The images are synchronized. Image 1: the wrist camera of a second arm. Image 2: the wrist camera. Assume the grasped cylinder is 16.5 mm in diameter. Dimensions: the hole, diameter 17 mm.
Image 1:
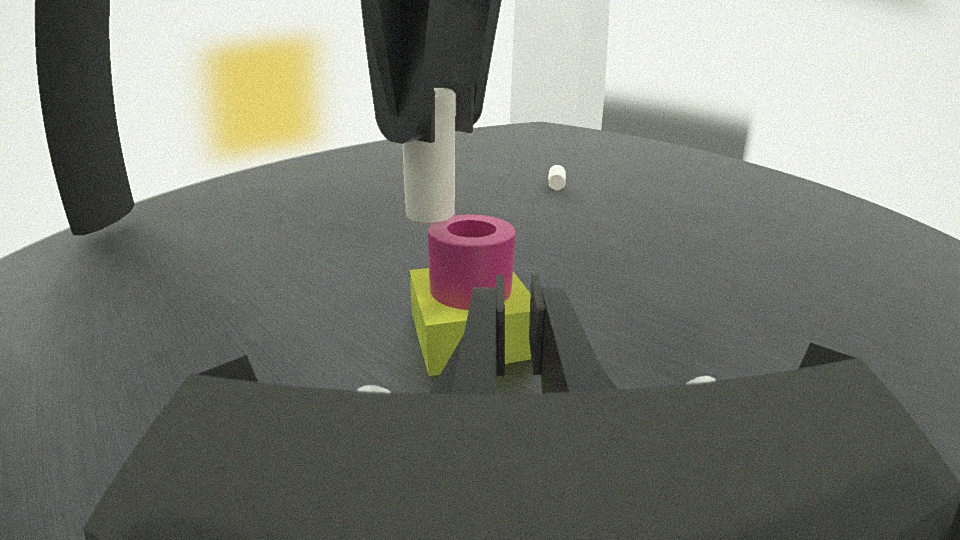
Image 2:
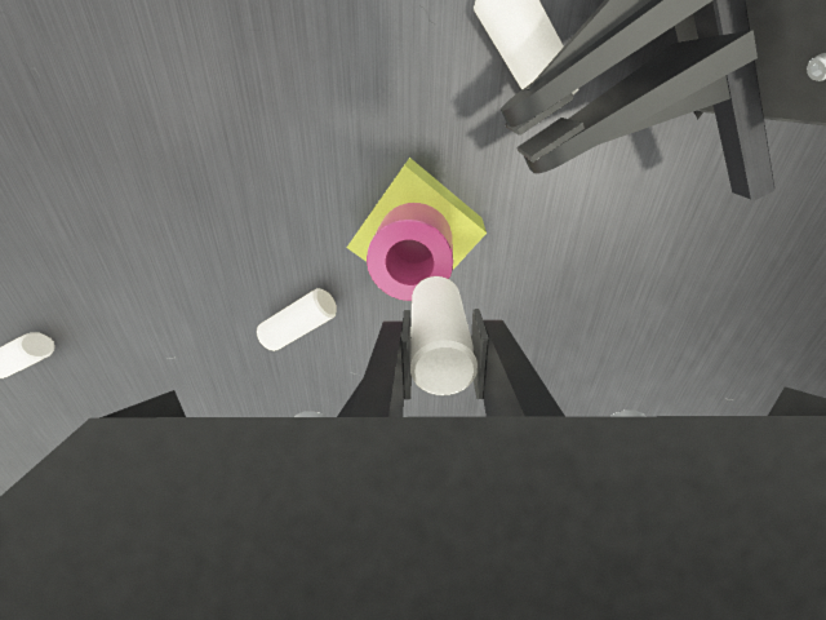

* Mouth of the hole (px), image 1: (471, 228)
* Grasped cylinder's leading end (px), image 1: (430, 215)
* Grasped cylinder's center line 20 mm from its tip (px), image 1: (428, 158)
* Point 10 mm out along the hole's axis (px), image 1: (472, 200)
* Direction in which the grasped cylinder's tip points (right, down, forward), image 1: [-0.03, 0.84, 0.53]
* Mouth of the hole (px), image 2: (409, 263)
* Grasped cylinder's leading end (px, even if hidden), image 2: (435, 297)
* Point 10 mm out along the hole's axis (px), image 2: (406, 275)
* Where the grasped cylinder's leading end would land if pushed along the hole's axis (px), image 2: (436, 291)
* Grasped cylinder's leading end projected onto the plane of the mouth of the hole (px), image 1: (430, 229)
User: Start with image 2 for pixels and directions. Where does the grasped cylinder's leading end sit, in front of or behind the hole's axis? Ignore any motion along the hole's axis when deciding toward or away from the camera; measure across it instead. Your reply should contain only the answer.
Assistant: Behind
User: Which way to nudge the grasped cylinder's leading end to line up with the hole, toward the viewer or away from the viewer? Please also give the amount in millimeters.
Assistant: Toward, 9 mm
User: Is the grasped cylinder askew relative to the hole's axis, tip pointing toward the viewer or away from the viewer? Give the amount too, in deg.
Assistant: Away, 3°
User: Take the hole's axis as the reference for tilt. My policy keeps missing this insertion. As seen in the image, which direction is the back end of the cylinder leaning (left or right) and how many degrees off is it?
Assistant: Right, 4 degrees
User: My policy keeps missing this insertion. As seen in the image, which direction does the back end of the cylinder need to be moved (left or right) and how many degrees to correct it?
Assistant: Left, 4 degrees
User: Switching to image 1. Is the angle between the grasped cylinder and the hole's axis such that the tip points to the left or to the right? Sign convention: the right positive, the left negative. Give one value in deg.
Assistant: 0
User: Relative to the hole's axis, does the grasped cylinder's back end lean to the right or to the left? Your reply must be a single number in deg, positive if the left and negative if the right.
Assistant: 0
